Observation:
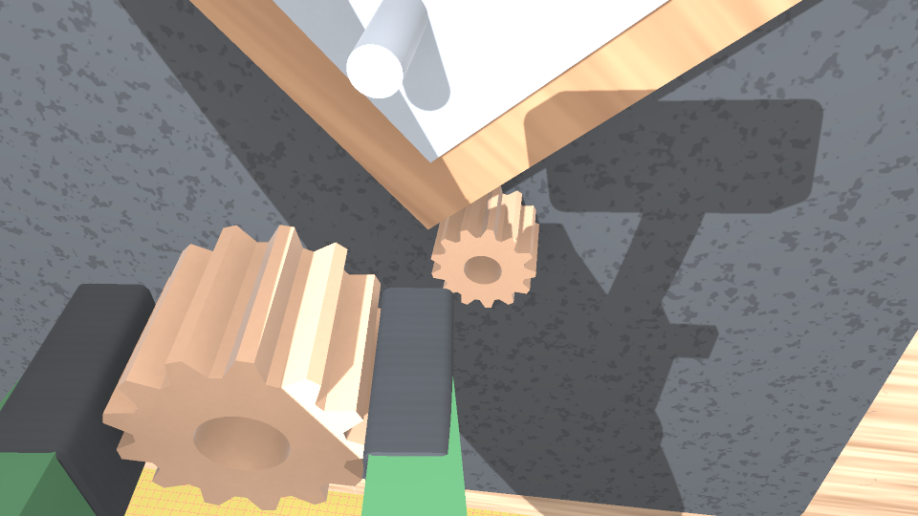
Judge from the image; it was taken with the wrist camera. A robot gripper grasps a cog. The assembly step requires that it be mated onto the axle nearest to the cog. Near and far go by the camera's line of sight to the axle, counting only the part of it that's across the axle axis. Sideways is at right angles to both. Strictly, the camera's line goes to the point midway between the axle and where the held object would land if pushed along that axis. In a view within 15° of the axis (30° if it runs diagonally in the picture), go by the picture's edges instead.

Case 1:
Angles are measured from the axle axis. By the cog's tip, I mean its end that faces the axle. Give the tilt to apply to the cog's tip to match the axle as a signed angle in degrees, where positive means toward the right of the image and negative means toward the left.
+7°
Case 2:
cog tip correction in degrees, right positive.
7
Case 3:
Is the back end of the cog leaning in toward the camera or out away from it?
toward
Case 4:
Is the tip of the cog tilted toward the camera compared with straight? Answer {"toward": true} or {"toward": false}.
{"toward": false}
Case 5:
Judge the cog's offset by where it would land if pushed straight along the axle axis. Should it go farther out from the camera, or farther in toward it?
Farther in toward the camera, 14.0 mm.
